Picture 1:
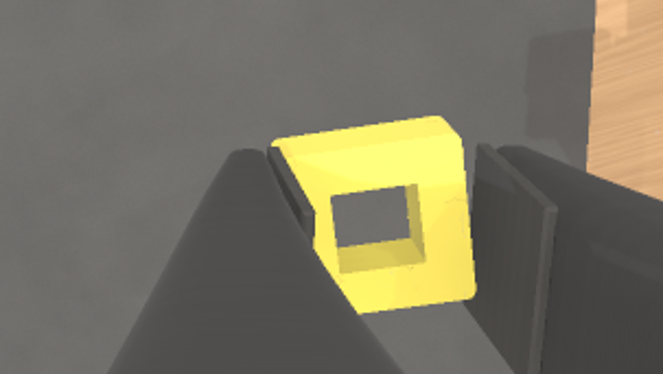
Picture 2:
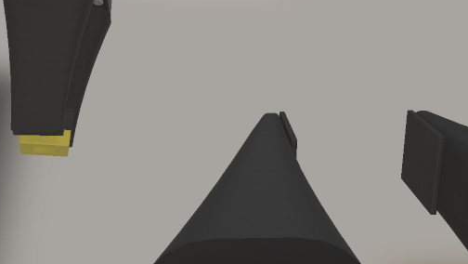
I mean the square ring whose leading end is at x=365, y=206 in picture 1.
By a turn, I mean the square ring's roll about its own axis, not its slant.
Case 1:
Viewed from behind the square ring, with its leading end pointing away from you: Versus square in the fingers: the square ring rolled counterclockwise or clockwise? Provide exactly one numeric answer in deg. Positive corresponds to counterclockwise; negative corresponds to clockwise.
+9
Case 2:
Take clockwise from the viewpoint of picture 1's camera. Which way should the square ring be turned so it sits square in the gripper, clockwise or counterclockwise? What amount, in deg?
Clockwise, 9°
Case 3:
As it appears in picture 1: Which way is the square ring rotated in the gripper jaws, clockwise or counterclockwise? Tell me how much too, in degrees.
Counterclockwise, 9°
